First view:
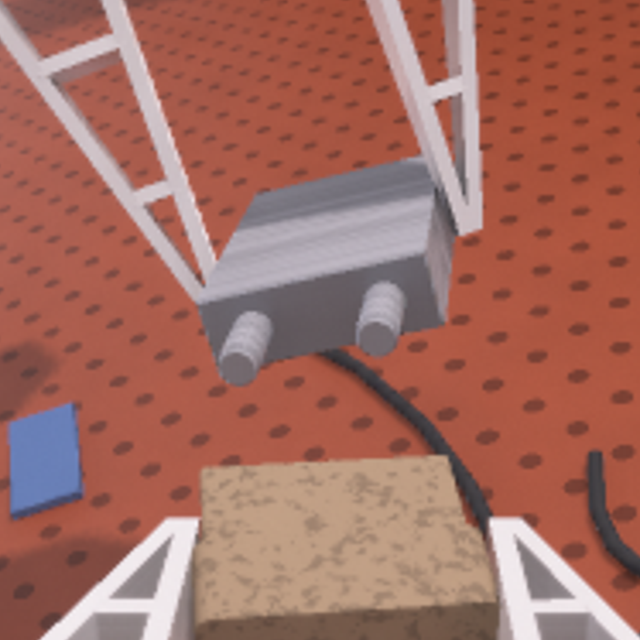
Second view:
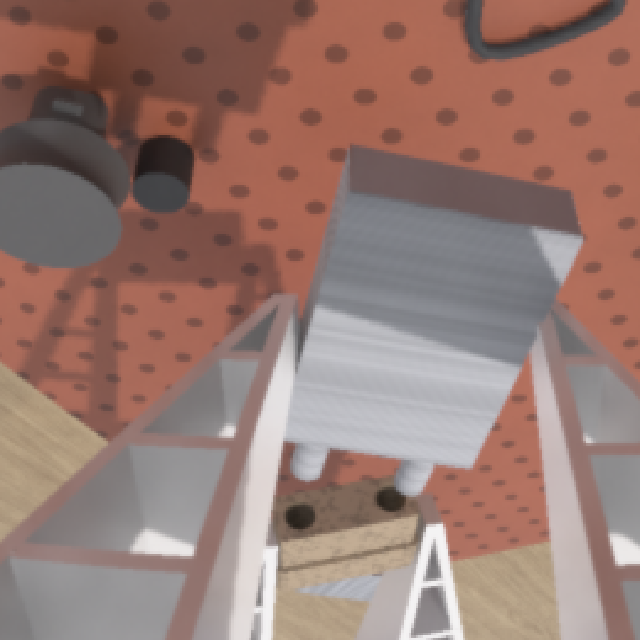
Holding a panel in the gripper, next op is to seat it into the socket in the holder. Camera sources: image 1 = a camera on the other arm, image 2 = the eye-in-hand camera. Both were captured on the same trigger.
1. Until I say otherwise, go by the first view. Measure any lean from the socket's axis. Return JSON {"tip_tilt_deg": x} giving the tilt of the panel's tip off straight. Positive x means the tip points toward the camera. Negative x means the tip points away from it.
{"tip_tilt_deg": 10}
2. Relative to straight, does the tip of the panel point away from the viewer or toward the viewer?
toward
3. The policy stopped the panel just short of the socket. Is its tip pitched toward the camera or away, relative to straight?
Its tip is pitched toward the camera.
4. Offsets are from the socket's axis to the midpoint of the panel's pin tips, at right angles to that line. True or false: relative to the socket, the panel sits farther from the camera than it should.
False
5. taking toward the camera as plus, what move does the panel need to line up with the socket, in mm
-6 mm
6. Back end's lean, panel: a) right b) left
a
